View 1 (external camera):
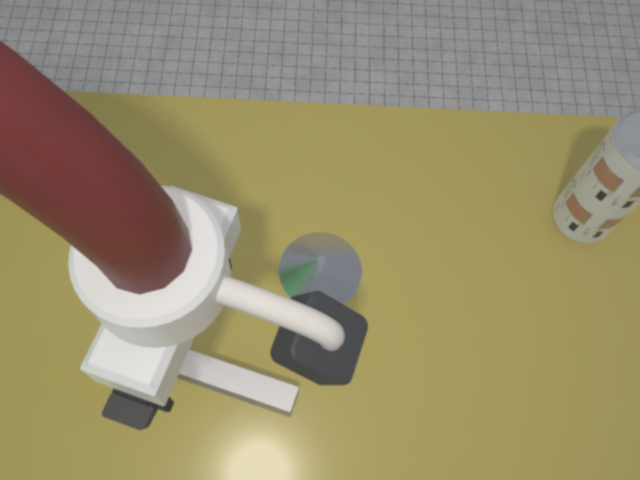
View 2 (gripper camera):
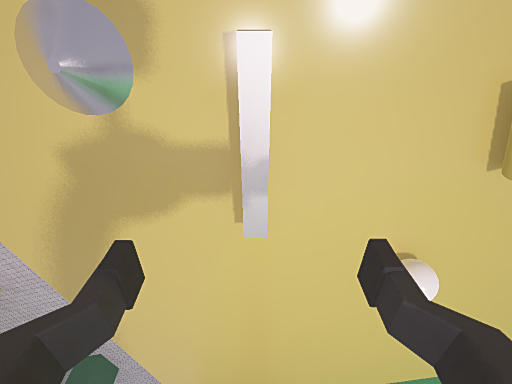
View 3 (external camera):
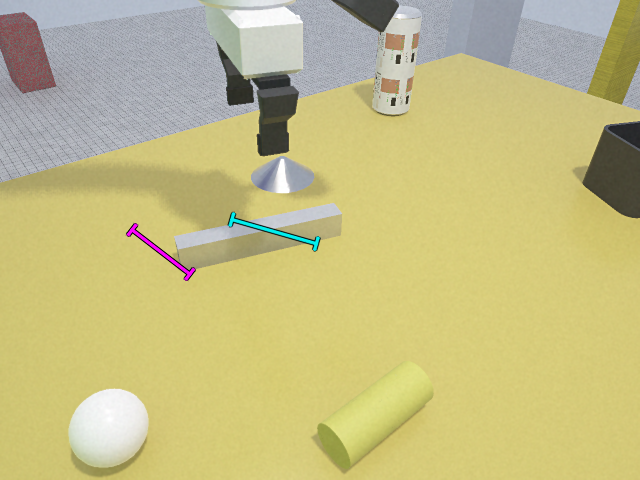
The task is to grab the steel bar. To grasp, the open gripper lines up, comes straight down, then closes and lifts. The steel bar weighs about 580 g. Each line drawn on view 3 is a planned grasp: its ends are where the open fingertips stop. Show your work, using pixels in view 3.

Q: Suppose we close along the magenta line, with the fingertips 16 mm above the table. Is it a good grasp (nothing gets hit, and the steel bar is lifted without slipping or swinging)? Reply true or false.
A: Open fingertips: [132, 229] and [189, 274]
Way in: clear.
The fingers overlap it by 9 mm from their tips.
They only catch its edge, so the first finger pushes it aside.
Answer: false
